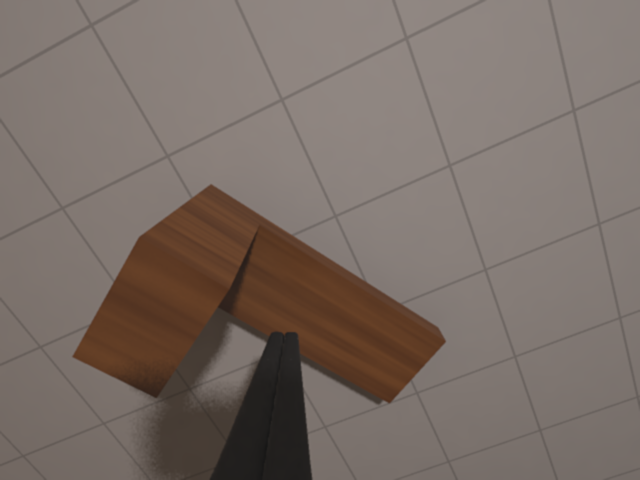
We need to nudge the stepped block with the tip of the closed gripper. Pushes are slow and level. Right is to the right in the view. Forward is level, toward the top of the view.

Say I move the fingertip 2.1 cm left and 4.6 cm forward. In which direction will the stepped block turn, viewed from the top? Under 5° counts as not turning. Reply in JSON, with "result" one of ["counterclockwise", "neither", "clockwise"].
{"result": "counterclockwise"}

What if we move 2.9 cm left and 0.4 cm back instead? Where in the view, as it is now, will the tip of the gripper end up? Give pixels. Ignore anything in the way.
[207, 357]

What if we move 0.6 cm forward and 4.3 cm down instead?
[290, 283]

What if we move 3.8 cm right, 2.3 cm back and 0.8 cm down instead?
[380, 383]

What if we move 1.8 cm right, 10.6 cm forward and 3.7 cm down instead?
[332, 49]

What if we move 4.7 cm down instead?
[291, 291]

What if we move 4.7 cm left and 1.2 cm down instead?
[170, 332]

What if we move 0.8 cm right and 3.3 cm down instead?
[307, 305]
